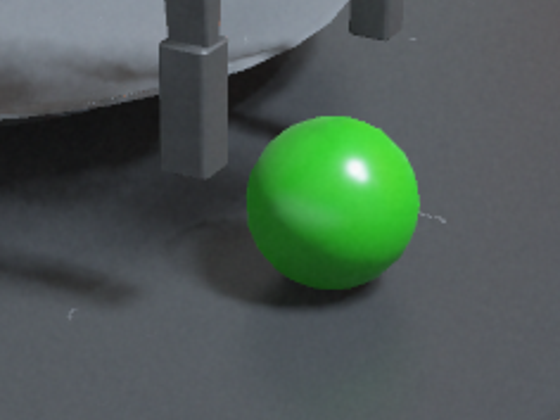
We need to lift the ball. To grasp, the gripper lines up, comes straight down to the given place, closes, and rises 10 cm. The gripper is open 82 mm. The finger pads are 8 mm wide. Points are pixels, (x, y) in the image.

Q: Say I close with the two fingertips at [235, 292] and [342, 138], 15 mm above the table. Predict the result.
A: It's held firmly, and lifts cleanly.
